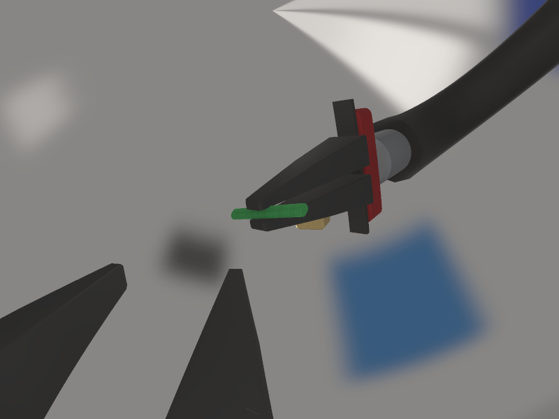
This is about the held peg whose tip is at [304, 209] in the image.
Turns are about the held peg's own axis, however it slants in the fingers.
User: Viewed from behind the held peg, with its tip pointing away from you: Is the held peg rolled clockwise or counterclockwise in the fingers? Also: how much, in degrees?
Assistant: Clockwise, 28°
